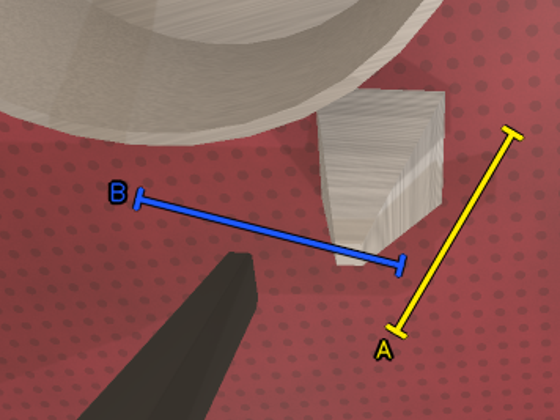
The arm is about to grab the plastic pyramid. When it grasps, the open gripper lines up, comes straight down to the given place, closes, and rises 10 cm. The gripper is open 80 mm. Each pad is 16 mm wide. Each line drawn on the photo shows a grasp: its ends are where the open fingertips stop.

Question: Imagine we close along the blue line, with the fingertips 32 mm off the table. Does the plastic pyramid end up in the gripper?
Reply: No
